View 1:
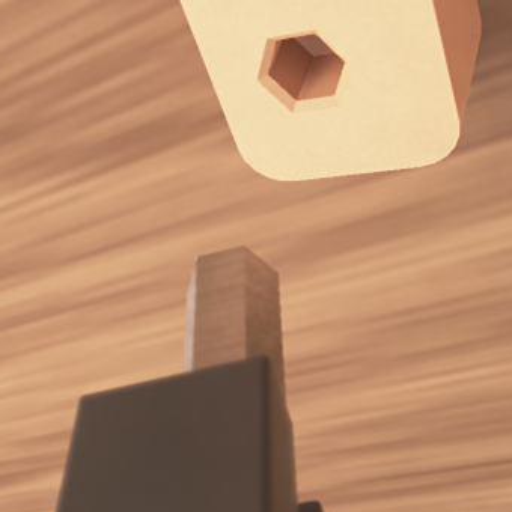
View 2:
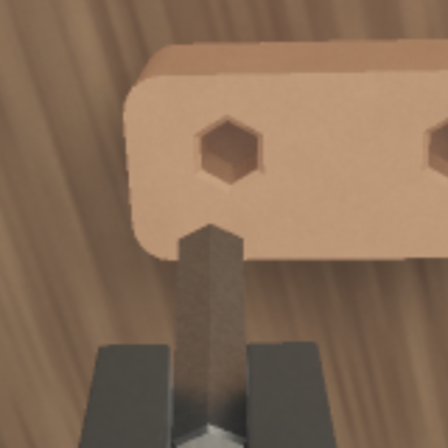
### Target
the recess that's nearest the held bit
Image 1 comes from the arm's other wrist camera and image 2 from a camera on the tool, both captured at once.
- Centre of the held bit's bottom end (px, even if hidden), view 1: [232, 280]
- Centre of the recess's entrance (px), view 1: [303, 72]
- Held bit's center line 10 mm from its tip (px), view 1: [232, 343]
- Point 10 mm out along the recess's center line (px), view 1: [285, 120]
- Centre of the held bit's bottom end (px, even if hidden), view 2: [211, 250]
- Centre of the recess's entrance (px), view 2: [228, 155]
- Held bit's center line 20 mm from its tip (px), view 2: [210, 355]
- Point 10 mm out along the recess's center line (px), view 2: [223, 174]
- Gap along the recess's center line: 38.6 mm
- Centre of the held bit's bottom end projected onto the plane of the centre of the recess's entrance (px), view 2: [232, 164]
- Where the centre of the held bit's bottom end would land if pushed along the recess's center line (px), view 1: [313, 67]
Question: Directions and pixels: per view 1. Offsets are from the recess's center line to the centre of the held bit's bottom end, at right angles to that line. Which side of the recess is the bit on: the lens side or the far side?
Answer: the lens side
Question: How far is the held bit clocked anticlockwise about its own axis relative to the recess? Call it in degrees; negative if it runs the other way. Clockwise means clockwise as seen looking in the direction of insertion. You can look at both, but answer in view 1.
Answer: -2
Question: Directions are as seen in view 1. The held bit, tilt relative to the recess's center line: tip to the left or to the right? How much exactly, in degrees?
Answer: 12° left
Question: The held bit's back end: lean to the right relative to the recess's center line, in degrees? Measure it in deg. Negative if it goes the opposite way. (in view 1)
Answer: 12
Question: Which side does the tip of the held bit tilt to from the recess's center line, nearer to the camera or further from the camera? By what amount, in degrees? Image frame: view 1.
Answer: 13° further
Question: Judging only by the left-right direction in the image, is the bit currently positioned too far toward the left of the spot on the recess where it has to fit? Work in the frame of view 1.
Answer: No
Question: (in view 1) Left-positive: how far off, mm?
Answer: -0.9 mm
